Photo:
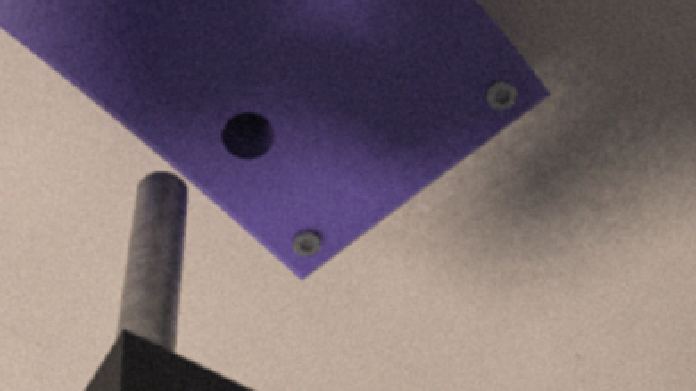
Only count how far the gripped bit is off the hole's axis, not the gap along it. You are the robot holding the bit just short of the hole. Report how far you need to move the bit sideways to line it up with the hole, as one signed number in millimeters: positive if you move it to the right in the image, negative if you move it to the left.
+10.3 mm

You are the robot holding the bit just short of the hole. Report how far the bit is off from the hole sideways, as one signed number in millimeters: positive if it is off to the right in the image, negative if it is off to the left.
-10.3 mm

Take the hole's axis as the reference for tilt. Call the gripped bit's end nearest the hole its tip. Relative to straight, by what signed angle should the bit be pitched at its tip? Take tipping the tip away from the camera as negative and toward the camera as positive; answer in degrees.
-7°

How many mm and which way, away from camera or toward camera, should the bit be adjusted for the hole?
5.5 mm away from the camera.

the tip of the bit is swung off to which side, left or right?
right

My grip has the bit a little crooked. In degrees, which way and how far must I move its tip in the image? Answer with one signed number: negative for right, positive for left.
3°
